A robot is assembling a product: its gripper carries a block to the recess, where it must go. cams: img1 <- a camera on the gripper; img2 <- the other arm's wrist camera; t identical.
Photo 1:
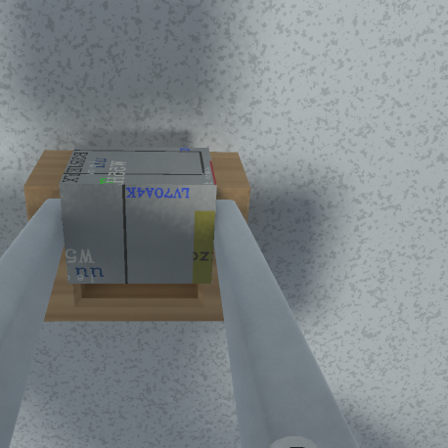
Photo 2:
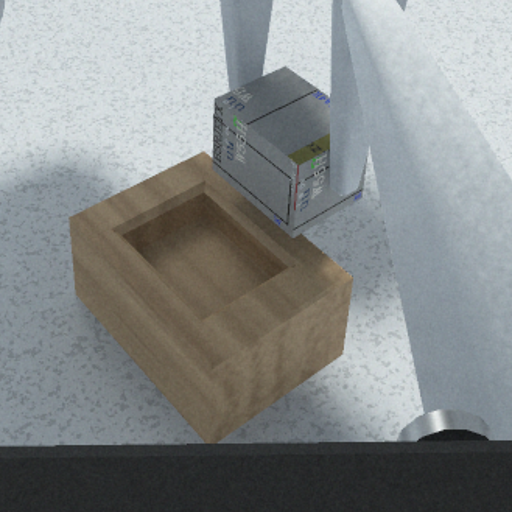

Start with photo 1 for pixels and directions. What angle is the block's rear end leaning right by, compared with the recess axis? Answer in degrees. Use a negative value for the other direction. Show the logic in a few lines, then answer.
Leading end at (143, 192)
20 mm back along its center line: (140, 226)
If it were straight, that would be at (140, 226)
The difference has a component of 0.0 px left
At about 4.25 px/mm, that's 0.0 / 4.25 = 0.0 mm
Its rear end leans asin(0.0 / 20) = 0° that way
Answer: 0
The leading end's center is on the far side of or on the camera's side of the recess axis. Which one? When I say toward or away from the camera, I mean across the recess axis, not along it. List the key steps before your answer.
Photo 1: leading end at (143, 192), recess at (139, 263)
Photo 2: leading end at (286, 183), recess at (204, 245)
Let g be the gap along the axis, d the offset away from photo 1's camera, and s the offset to the right in photo 1
s ≈ -0.5 mm
In photo 1 it looks -18.9 mm out along the axis: 0.51 g + 0.86 d = -18.9
In photo 2 it looks 17.3 mm out along the axis: 0.7 g - 0.39 d - 0.6 s = 17.3
Solving: g = 9.1 mm, d = -27.3 mm
Answer: Camera's side
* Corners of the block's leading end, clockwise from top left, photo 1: (75, 146), (208, 147), (204, 235), (81, 234)
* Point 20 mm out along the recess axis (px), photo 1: (136, 300)
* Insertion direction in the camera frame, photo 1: [-0.04, -0.47, 0.88]
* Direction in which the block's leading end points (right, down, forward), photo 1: [-0.04, -0.47, 0.88]
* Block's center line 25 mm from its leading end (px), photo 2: (291, 112)
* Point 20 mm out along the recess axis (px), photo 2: (205, 190)
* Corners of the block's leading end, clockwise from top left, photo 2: (212, 169), (280, 134), (362, 197), (292, 238)
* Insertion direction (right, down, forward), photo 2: [-0.04, 0.83, 0.56]
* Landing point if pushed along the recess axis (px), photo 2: (284, 206)
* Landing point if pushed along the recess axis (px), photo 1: (144, 180)
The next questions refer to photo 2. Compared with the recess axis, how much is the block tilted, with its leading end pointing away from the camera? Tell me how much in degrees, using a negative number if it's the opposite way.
0
